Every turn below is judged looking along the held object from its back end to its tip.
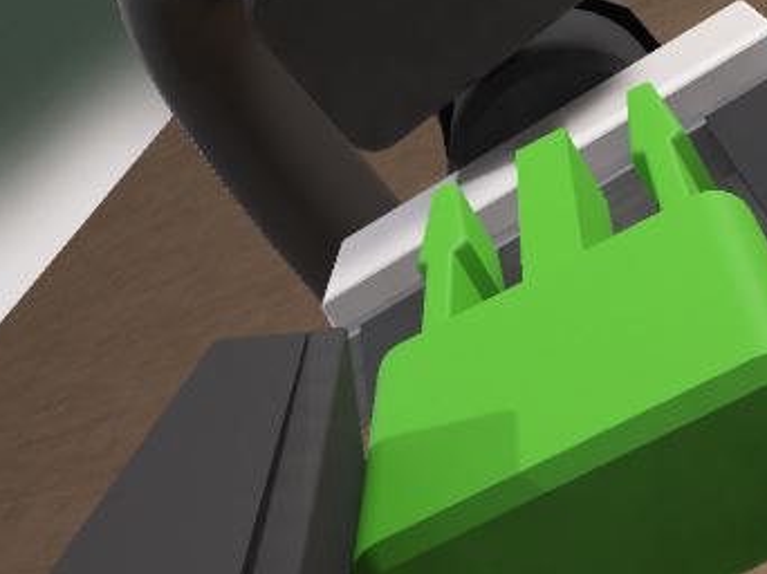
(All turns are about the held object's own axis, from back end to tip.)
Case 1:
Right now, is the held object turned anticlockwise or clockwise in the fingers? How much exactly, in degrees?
anticlockwise, 23.3°
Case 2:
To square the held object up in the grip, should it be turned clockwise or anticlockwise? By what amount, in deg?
clockwise, 23.3°
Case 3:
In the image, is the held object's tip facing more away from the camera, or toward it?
away
